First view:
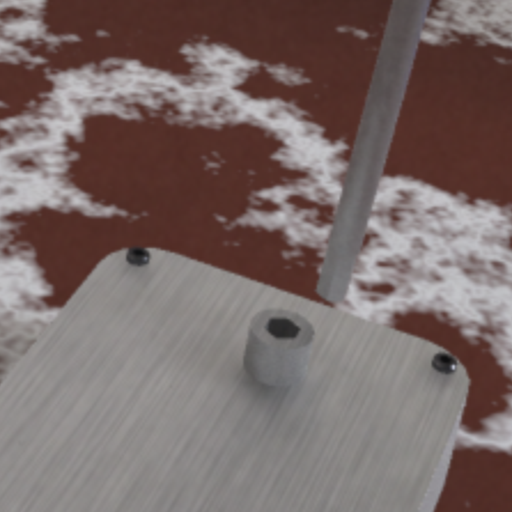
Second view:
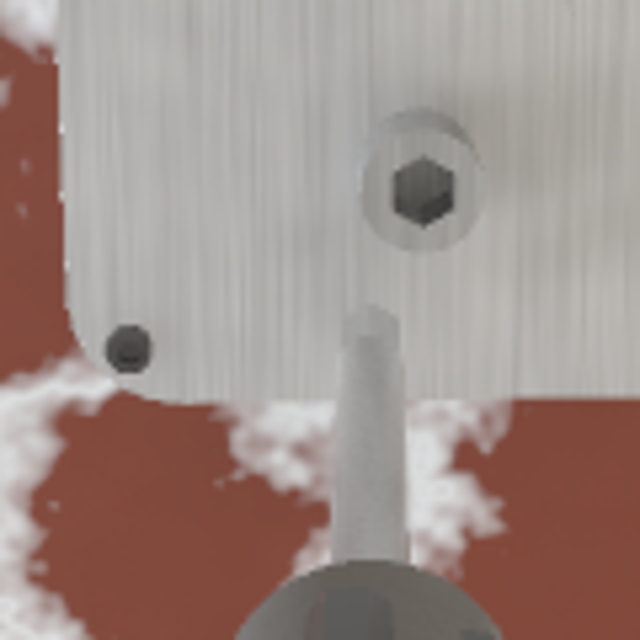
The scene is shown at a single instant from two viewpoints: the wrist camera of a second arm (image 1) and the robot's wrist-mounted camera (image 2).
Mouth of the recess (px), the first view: [282, 328]
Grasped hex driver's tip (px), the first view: [331, 293]
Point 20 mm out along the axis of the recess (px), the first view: [302, 230]
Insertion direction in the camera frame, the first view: [-0.14, 0.90, 0.42]
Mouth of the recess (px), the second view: [423, 191]
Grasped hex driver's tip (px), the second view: [370, 332]
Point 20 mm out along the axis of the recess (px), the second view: [439, 254]
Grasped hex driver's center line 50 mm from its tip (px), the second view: [369, 535]
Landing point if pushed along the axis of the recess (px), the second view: [369, 327]
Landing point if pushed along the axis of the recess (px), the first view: [329, 300]

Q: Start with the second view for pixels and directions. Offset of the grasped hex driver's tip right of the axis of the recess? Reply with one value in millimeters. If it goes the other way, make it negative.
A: -7.0

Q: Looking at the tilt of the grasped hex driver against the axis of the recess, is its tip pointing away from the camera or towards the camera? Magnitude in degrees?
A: Away, 0.6 degrees

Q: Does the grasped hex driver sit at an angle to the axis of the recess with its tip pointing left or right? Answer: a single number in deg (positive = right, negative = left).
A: 2.8

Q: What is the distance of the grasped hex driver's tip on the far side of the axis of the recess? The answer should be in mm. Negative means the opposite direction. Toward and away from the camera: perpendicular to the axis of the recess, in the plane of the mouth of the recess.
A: 11.1

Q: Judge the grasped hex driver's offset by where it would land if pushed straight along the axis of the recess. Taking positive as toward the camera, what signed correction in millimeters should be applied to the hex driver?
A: +11.1 mm
